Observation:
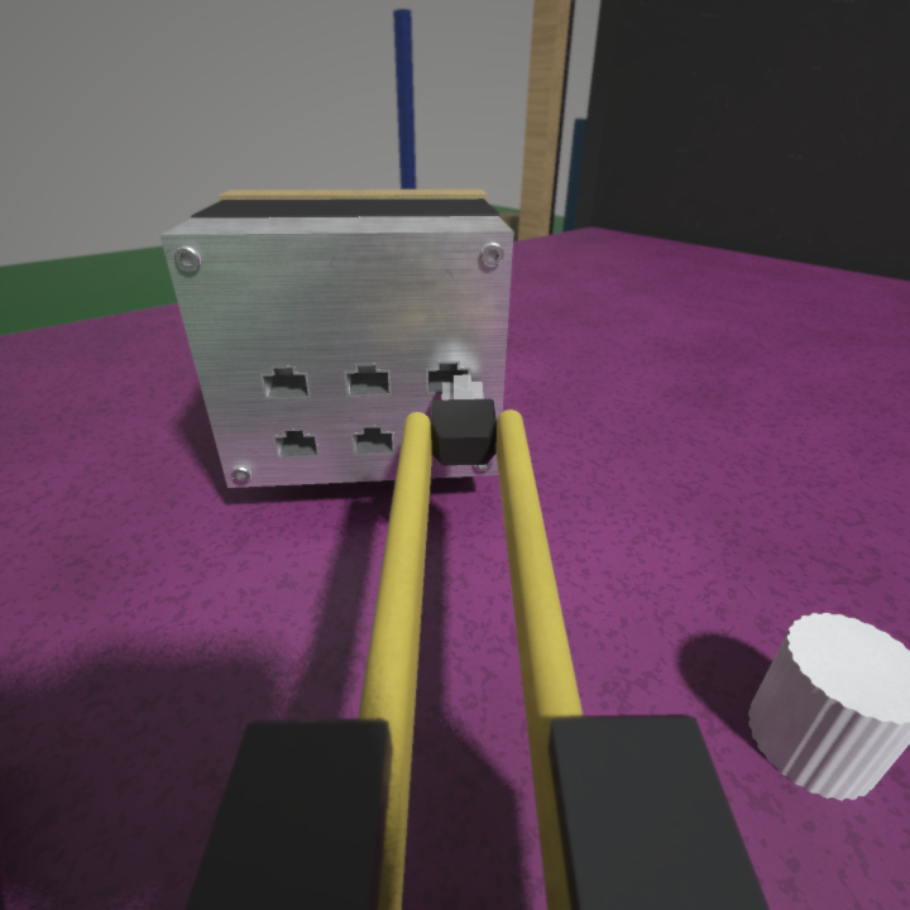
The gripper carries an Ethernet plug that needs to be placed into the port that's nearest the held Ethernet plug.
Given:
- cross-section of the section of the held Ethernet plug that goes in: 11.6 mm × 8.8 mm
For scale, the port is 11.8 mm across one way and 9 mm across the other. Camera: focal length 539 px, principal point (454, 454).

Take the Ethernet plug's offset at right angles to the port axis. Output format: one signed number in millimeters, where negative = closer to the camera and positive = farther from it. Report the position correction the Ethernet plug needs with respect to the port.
-3

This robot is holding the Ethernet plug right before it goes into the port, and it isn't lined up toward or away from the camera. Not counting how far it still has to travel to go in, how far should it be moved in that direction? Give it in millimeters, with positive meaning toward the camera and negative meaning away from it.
+3 mm

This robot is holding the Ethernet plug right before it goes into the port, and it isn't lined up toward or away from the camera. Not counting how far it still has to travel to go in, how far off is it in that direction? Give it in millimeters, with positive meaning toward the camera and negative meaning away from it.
-3 mm

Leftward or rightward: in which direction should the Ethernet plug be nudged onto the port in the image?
Leftward

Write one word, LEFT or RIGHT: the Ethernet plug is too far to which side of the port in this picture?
RIGHT

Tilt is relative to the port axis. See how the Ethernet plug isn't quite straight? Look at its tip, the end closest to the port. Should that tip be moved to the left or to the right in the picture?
Left
